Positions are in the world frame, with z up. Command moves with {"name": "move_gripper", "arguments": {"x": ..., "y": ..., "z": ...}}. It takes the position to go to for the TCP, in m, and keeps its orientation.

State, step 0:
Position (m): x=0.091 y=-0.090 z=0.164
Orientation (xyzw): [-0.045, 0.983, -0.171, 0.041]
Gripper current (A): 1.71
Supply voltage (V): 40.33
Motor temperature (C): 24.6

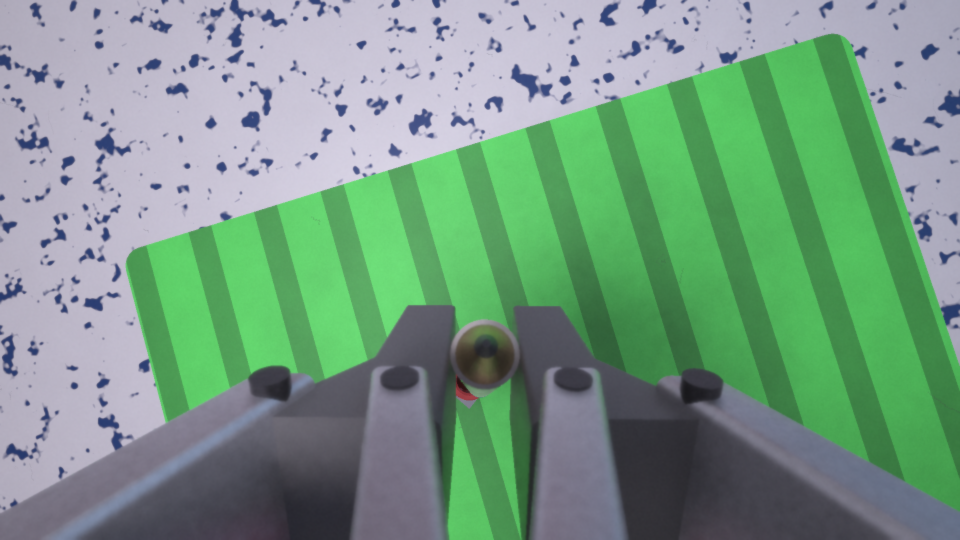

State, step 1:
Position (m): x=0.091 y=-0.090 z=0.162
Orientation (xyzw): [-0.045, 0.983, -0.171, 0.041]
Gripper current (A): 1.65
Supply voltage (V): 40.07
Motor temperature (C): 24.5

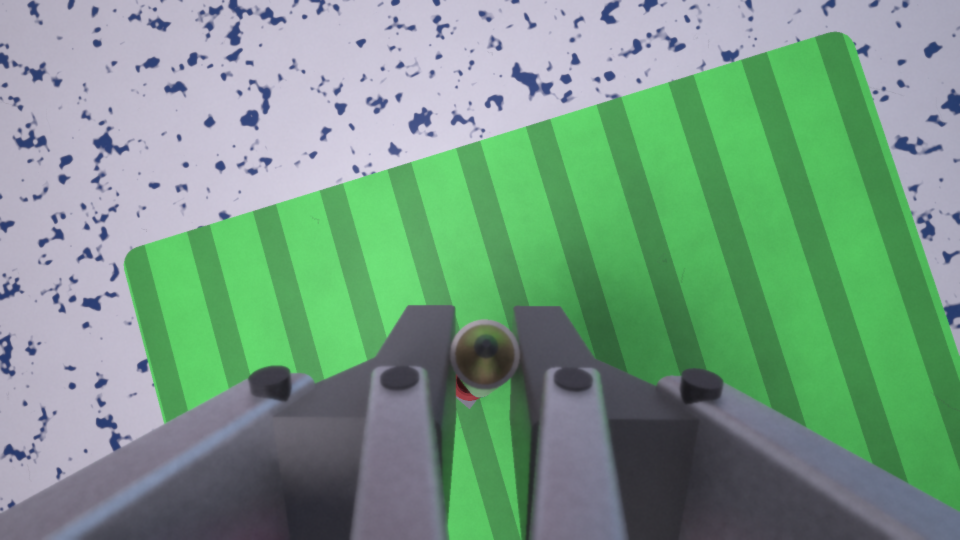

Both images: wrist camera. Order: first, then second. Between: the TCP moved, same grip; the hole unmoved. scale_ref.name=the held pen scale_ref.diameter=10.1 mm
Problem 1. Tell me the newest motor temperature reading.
24.5 C
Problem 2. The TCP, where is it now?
x=0.091 y=-0.090 z=0.162
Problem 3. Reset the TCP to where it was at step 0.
{"name": "move_gripper", "arguments": {"x": 0.091, "y": -0.090, "z": 0.164}}
